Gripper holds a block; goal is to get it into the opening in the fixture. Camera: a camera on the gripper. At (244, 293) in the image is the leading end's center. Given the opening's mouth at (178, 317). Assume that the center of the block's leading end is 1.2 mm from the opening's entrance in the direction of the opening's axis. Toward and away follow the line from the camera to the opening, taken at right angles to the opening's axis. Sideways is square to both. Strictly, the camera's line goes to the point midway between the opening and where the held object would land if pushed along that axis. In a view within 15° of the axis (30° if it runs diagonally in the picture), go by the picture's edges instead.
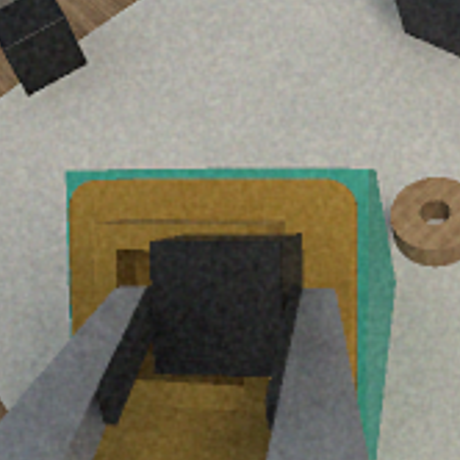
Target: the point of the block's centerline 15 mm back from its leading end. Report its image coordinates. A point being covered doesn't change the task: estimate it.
(225, 303)

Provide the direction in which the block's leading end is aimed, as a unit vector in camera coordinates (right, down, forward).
[0.09, -0.14, 0.99]

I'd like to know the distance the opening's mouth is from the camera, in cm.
18.8 cm

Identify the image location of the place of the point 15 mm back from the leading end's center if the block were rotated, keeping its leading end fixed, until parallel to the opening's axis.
(220, 305)

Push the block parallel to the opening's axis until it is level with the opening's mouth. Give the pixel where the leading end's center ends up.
(246, 292)

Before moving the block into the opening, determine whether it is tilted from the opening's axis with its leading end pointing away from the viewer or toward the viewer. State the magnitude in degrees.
4° away

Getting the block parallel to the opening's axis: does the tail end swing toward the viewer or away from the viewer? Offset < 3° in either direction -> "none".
away

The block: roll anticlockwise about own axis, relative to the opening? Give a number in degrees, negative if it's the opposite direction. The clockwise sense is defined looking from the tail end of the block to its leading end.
1

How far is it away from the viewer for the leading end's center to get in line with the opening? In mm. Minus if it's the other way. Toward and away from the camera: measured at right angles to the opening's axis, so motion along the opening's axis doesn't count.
15

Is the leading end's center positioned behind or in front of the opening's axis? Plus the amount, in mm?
15 mm in front
